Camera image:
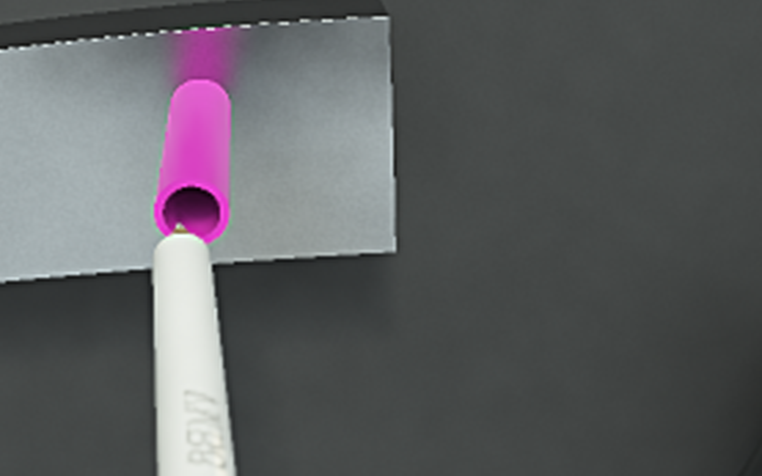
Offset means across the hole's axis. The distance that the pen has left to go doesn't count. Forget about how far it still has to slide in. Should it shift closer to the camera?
Yes

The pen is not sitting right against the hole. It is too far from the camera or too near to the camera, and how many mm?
Too far from the camera, by 2 mm.

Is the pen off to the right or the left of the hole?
It's off to the left.

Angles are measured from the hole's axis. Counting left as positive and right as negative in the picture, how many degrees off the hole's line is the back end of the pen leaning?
-4°

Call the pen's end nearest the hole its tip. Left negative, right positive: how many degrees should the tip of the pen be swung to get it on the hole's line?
4°

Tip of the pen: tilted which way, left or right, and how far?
4° to the left
